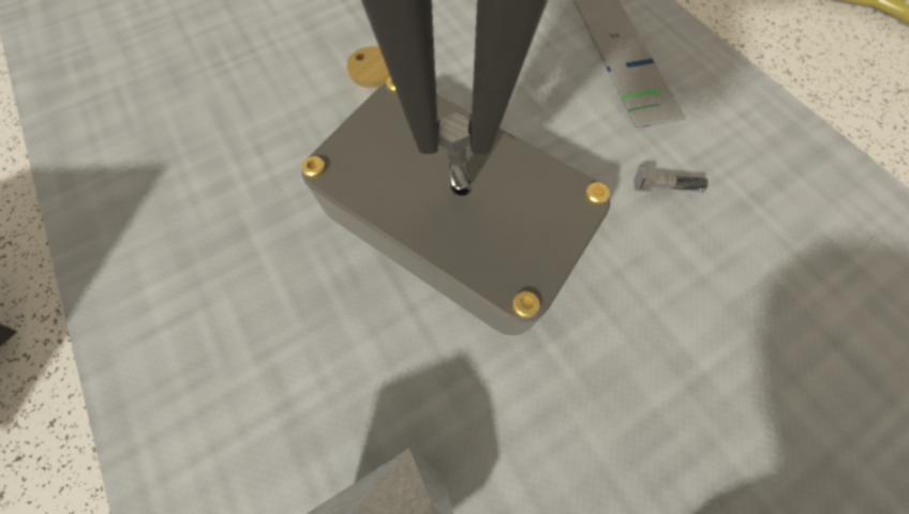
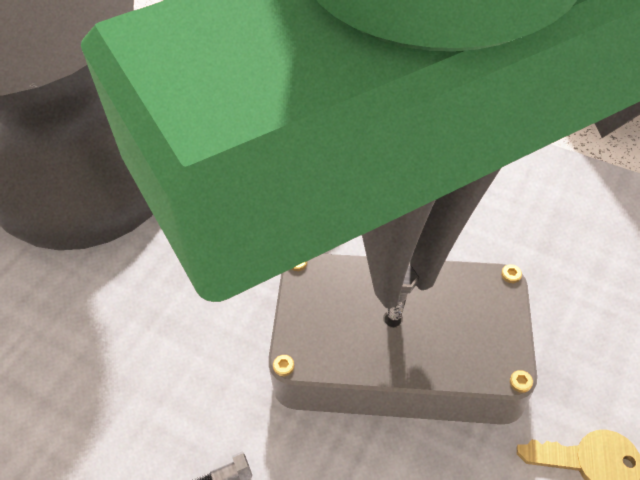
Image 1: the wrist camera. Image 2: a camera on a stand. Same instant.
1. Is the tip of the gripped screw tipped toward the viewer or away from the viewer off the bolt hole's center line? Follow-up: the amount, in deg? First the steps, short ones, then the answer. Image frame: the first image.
If it were straight, the gripped screw would be seen about 33° from end-on
It's seen about 36° from end-on
Its top leans 36 - 33 = 3° away from the viewer, so its tip points toward the viewer
Answer: 3 degrees toward

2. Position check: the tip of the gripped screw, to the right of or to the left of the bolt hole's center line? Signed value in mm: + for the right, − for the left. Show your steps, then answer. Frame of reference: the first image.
Tip at [460, 182], bolt hole at [461, 186]
Gap along the axis ≈ 2.4 mm
Pushed straight in, it lands at [459, 187]
Its miss has a component of 1.8 px to the left
Scale that way ≈ 3.42 px/mm
Offset = 1.8 / 3.42 = 0.5 mm
Answer: -0.5

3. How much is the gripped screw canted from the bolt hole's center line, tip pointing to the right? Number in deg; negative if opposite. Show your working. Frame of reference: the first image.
Tip at [460, 182]
20 mm back along its center line: [454, 132]
If it were straight, that would be at [461, 135]
The difference has a component of 6.8 px to the left
At about 4.22 px/mm, that's 6.8 / 4.22 = 1.6 mm
Its top leans asin(1.6 / 20) = 5° that way, so its tip points to the right
Answer: 5
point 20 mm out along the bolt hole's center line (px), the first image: [463, 141]
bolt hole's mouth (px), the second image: [393, 318]
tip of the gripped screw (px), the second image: [394, 313]
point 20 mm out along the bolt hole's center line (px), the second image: [396, 285]
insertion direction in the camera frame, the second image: [0.03, 0.60, 0.80]
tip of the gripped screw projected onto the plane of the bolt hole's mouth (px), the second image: [393, 317]

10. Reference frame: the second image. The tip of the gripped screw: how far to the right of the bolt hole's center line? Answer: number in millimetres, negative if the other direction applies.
0.3
